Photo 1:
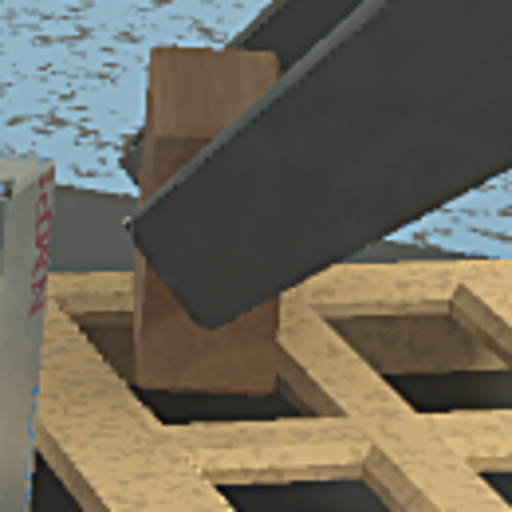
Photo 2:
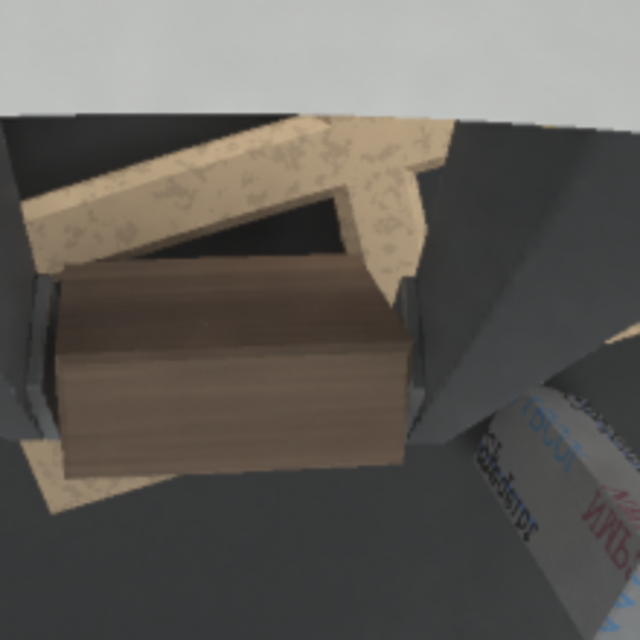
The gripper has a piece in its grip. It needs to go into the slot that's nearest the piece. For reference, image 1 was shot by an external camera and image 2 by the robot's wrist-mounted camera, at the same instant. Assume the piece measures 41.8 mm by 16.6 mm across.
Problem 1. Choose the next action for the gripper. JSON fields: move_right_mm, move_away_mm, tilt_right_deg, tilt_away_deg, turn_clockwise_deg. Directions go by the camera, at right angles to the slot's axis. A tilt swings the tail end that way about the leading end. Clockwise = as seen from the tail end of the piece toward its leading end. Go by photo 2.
{"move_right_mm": -1.1, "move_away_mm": 0.3, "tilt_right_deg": 1, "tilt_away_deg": 0, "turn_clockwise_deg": -16}
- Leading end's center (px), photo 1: [200, 342]
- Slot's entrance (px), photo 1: [194, 353]
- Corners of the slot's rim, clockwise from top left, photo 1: [67, 299], [217, 293], [329, 412], [170, 419]
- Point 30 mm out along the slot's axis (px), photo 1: [213, 124]
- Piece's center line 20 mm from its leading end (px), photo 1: [211, 188]
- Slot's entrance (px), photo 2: [203, 308]
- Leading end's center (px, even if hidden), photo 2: [211, 309]
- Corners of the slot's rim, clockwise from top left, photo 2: [33, 294], [336, 200], [366, 324], [79, 412]
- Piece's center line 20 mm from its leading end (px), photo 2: [226, 368]
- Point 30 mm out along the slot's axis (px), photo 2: [229, 399]
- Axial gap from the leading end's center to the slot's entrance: 1.9 mm
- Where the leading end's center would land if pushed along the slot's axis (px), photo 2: [210, 304]
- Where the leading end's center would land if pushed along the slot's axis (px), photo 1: [198, 356]
